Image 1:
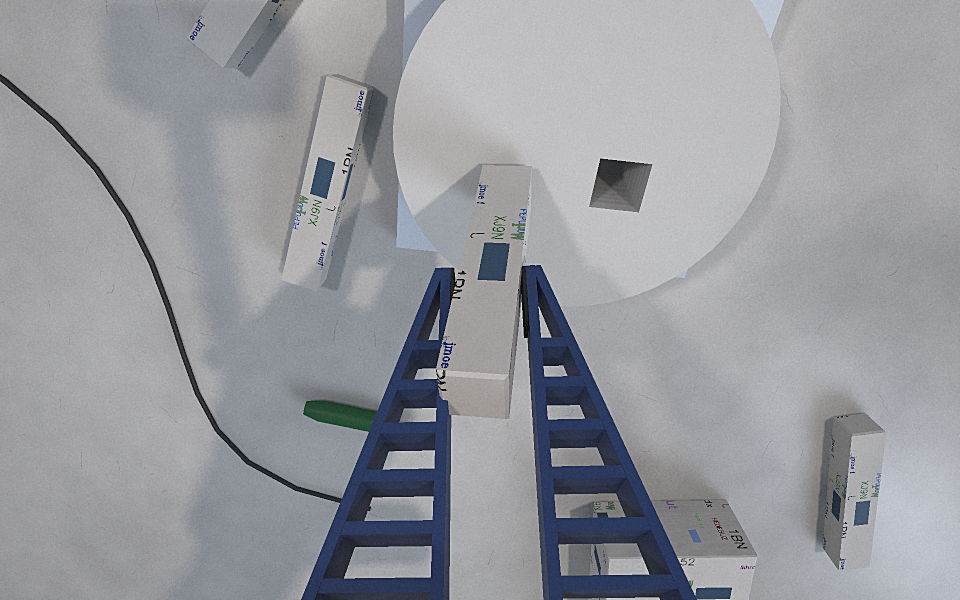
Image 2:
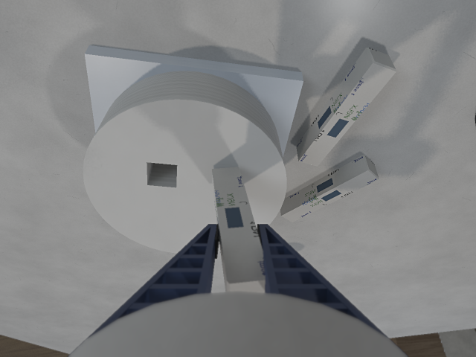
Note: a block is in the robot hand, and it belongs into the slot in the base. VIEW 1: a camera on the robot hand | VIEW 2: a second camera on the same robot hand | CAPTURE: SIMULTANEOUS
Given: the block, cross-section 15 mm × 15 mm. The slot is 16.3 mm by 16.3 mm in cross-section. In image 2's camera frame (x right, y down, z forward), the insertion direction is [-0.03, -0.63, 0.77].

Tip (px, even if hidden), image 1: (507, 185)
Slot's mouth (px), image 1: (620, 186)
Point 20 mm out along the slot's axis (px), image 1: (632, 213)
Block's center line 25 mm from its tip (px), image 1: (499, 233)
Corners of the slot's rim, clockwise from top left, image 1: (600, 158), (652, 164), (638, 212), (588, 206)
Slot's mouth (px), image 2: (162, 175)
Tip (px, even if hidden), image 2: (225, 179)
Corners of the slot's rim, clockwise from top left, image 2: (146, 162), (177, 165), (176, 187), (147, 185)
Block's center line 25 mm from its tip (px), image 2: (230, 203)
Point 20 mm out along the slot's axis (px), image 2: (156, 199)
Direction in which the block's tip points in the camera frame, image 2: [-0.13, -0.49, 0.86]
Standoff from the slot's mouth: 1.9 mm
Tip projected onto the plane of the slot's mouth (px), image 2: (225, 176)
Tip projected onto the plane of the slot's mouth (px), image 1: (507, 182)
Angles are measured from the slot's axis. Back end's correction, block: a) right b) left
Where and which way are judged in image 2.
b
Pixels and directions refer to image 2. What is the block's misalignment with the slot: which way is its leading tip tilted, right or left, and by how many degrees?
Left, 4 degrees
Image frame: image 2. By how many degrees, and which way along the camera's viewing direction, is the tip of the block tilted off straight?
10° away from the camera
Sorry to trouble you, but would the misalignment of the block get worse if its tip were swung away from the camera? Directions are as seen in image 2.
Yes
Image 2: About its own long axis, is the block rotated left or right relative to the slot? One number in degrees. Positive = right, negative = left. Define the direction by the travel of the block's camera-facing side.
-8
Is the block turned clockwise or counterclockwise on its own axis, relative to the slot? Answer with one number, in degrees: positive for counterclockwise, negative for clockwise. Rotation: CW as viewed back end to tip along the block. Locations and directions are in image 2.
8
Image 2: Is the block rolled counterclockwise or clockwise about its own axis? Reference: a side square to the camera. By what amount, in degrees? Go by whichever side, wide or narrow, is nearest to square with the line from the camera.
8° clockwise
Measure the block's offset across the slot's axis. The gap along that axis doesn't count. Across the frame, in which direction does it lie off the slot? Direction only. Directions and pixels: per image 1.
left
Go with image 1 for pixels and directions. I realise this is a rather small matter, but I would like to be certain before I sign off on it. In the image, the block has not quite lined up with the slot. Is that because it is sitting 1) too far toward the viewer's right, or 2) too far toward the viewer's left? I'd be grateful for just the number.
2
